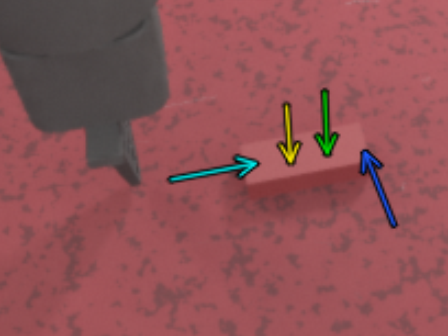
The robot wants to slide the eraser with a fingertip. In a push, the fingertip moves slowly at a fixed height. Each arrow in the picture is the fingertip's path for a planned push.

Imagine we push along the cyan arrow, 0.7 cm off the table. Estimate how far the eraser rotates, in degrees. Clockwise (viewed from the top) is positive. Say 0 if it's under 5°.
0
